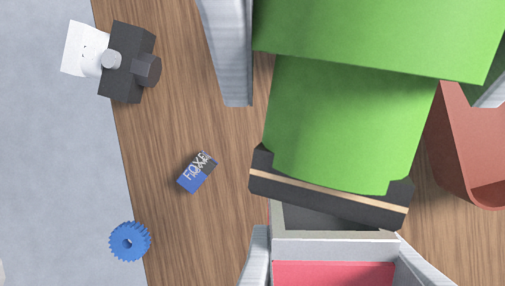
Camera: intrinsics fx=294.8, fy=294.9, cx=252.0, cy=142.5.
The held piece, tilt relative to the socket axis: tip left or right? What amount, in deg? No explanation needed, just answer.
7° left
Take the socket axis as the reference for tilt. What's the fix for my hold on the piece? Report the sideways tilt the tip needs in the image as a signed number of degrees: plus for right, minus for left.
7°
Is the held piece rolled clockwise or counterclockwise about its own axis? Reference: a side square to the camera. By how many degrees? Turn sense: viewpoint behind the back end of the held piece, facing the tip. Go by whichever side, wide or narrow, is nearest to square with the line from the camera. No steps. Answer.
2° counterclockwise
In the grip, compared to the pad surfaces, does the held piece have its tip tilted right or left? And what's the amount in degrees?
9° left
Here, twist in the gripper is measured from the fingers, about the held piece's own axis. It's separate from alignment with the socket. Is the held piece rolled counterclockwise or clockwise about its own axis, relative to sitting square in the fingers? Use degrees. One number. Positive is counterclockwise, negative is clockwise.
-15
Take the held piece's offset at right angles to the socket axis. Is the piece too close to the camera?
Yes.
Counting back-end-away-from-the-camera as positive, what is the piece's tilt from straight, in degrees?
5 degrees
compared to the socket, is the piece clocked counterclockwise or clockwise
clockwise
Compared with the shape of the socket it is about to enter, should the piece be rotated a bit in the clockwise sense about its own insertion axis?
No
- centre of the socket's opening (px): (323, 205)
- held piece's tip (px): (322, 185)
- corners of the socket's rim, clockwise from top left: (279, 184), (352, 185), (380, 231), (285, 230)
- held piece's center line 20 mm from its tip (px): (341, 108)
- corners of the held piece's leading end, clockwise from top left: (277, 155), (376, 178), (393, 232), (250, 193)
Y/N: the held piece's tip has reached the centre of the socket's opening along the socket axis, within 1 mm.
no
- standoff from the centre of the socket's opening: 0.0265 m
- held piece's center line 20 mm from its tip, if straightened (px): (329, 108)
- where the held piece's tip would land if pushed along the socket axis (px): (314, 267)
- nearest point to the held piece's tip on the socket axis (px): (329, 141)
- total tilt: 9°
